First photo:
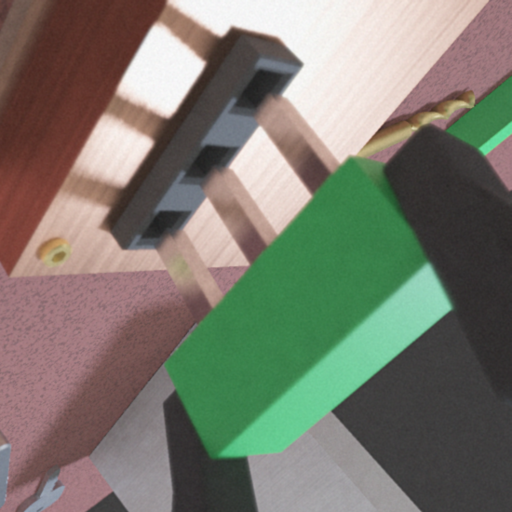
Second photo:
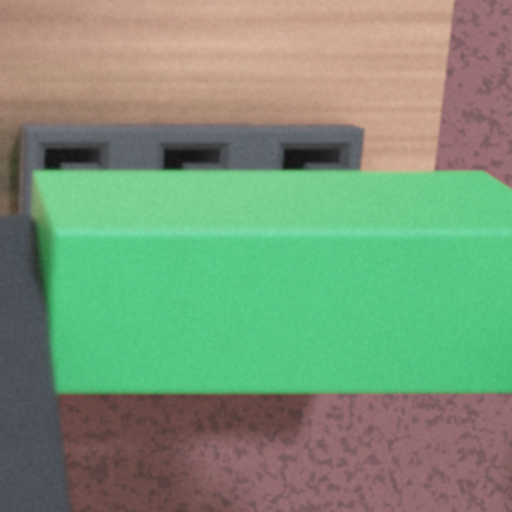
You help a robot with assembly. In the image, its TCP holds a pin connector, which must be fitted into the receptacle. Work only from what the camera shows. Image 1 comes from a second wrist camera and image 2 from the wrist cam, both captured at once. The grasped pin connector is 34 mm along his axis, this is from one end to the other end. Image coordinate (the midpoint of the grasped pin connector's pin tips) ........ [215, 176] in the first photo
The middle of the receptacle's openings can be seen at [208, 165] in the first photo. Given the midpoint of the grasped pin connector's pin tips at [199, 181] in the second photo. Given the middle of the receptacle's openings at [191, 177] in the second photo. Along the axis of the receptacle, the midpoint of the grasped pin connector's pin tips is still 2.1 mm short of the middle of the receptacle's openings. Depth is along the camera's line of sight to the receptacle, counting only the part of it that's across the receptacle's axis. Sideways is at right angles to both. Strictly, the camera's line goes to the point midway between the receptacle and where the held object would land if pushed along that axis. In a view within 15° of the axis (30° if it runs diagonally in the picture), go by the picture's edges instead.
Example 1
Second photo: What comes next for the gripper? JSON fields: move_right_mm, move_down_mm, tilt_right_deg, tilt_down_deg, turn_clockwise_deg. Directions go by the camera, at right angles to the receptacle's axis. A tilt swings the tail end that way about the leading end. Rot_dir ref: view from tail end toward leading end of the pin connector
{"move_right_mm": -0.3, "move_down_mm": 0.0, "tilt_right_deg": -1, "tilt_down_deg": -8, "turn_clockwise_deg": 0}
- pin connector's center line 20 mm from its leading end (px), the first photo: [286, 284]
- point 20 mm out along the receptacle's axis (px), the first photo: [294, 269]
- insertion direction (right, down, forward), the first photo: [-0.46, -0.76, 0.45]
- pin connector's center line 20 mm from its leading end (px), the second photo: [253, 251]
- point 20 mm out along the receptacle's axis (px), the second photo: [242, 213]
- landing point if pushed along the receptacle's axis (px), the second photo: [194, 178]
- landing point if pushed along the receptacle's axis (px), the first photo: [207, 166]
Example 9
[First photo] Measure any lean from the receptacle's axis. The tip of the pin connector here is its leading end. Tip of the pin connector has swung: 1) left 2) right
2
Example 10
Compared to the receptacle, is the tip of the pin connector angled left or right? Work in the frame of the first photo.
Right.
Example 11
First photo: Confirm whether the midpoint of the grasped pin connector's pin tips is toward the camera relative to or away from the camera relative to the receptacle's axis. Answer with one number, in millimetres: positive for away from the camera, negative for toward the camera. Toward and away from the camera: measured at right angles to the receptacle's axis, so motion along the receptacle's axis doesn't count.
0
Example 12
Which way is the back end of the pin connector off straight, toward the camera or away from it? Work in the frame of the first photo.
Toward the camera, by 7°.
